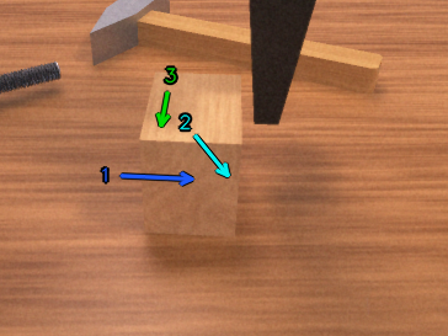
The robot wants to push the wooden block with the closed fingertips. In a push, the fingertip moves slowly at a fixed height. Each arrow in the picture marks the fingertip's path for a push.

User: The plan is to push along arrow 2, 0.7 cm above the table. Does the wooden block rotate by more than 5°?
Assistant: Yes.

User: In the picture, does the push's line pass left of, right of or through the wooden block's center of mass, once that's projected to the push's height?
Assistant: Right of it

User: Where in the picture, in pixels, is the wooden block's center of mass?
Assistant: (193, 152)

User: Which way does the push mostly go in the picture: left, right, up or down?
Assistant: down
